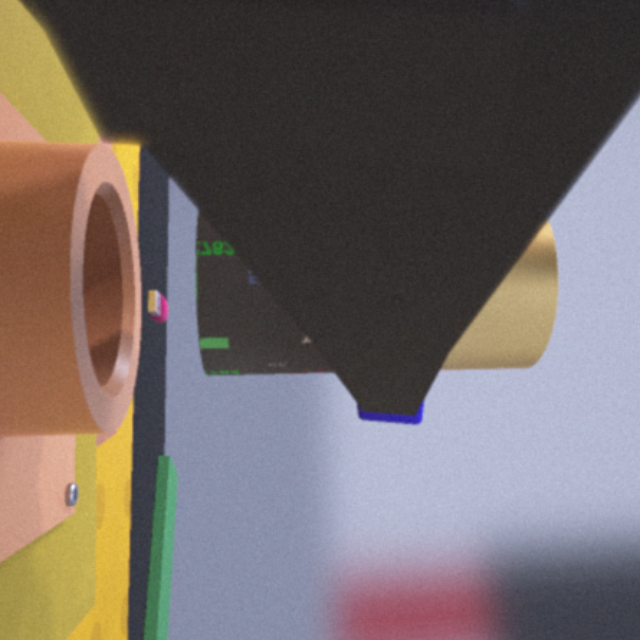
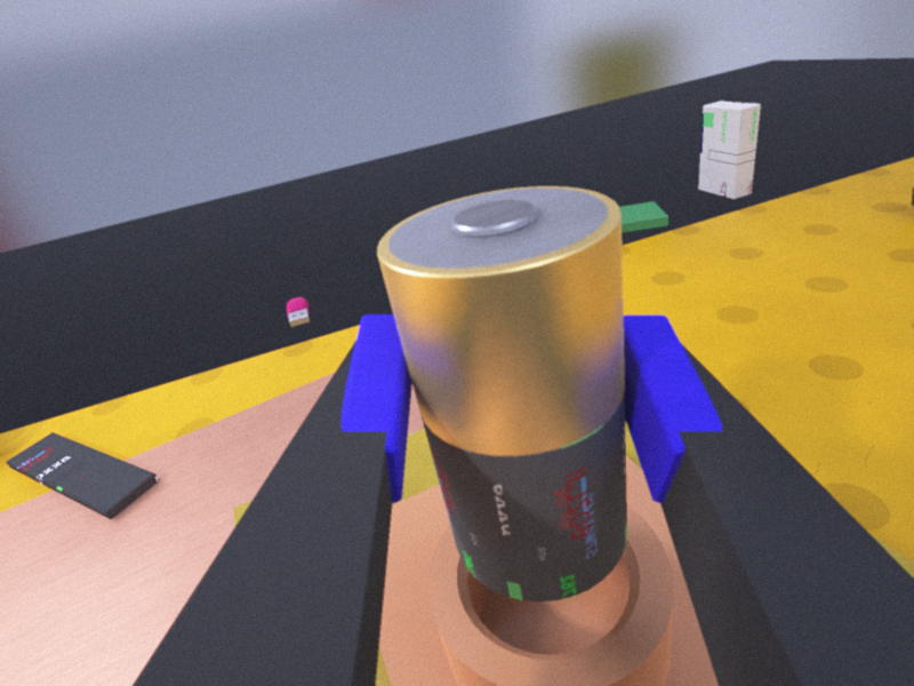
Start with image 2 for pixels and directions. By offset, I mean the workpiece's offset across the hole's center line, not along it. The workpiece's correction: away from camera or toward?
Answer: Away from the camera.

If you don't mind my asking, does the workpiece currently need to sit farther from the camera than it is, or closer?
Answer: farther
